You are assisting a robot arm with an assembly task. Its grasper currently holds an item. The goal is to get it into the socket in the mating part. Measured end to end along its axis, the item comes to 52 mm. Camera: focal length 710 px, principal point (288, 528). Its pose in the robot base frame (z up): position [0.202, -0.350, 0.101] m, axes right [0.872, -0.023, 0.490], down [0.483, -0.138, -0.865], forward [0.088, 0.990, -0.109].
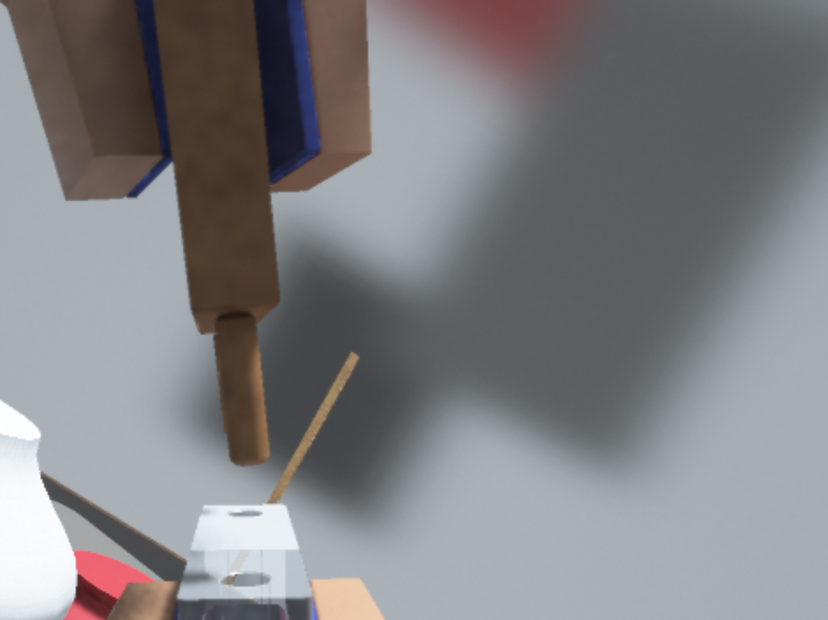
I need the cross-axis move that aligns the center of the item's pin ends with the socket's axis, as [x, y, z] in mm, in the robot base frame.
[0.3, -3.0, -0.1]
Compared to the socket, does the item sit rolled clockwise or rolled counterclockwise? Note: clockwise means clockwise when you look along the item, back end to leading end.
Counterclockwise
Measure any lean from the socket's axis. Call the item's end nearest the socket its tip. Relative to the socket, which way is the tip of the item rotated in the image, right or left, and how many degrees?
Right, 6 degrees
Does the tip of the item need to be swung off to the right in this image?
No.
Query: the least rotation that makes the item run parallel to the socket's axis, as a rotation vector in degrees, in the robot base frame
[-1, 6, 0]
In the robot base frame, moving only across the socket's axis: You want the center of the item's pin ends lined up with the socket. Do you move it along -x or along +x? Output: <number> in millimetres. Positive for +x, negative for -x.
0.3
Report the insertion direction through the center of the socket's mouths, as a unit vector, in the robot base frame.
[0.49, 0.08, -0.87]
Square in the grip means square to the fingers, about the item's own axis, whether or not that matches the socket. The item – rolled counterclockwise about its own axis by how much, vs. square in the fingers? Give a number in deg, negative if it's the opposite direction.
-22
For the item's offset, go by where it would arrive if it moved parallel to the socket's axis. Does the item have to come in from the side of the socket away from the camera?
Yes
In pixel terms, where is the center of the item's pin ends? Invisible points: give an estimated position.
(243, 446)
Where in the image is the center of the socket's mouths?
(244, 540)
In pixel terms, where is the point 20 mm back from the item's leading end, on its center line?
(225, 280)
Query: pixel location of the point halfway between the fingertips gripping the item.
(218, 176)
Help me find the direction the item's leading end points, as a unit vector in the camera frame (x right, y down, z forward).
[0.09, 0.97, 0.23]
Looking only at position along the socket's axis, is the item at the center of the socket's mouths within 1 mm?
No
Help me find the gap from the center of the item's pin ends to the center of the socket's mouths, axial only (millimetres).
11.4
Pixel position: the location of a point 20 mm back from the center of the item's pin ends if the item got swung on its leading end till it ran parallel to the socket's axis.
(241, 279)
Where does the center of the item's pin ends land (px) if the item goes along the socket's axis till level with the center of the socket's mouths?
(244, 534)
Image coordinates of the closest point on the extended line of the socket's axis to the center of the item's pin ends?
(244, 449)
